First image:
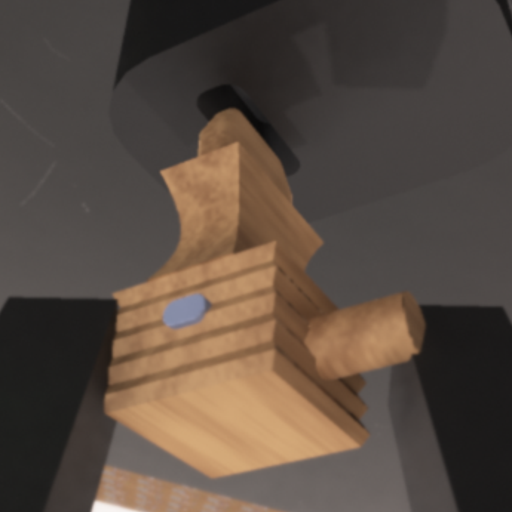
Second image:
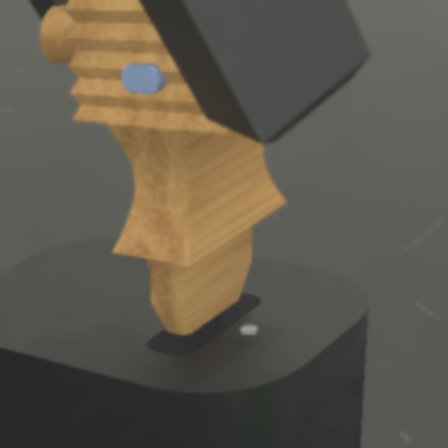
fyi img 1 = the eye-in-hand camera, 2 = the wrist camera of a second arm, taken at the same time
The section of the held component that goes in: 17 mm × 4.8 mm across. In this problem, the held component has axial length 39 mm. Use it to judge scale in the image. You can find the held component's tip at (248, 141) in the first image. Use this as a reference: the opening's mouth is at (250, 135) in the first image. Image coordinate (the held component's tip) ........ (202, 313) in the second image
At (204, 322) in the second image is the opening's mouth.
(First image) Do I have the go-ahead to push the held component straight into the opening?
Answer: Yes. It's lined up and straight, so push it straight in.

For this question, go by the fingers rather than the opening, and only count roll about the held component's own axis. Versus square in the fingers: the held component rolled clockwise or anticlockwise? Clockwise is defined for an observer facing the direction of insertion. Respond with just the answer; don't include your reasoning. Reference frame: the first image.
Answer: anticlockwise

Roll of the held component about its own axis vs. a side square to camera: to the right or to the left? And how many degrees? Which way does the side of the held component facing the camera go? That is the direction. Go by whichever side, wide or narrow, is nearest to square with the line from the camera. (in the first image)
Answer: left, 32 degrees
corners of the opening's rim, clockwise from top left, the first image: (188, 97), (235, 78), (306, 169), (263, 185)
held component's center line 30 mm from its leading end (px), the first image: (241, 346)
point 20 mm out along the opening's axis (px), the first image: (245, 260)
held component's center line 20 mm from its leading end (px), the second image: (199, 153)
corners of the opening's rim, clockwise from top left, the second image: (137, 347), (222, 289), (269, 297), (185, 359)
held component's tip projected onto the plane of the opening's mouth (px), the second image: (203, 323)
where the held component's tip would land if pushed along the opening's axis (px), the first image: (249, 134)
